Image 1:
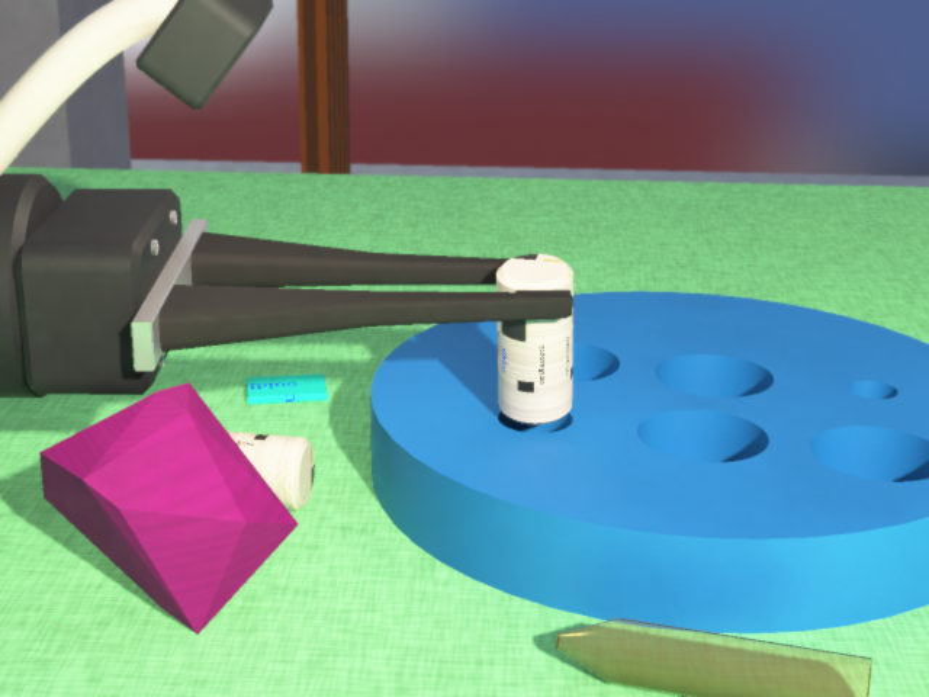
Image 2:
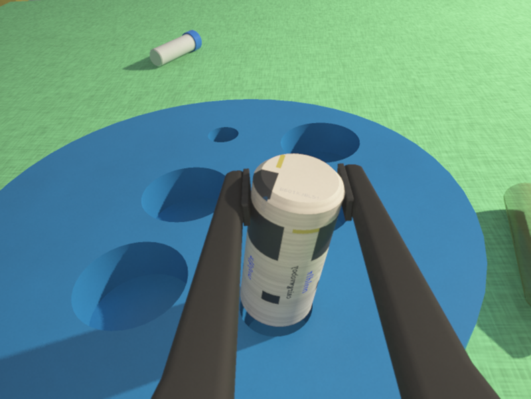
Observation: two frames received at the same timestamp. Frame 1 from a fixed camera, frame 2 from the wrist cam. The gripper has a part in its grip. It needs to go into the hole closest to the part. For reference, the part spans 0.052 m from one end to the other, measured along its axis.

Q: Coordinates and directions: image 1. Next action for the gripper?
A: Swing the part's tail end 9.5 degrees away from the viewer, pivoting on its tip. Then guide it straight in.
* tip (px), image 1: (535, 408)
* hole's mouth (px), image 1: (535, 418)
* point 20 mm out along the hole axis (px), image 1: (537, 362)
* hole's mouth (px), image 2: (276, 304)
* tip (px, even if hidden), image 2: (275, 298)
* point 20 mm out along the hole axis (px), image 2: (273, 265)
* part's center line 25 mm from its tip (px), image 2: (285, 248)
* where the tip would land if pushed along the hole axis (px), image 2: (276, 304)
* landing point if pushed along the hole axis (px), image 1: (535, 418)

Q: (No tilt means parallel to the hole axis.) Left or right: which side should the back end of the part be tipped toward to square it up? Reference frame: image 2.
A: Left

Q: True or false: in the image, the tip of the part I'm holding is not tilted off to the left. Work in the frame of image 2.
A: False
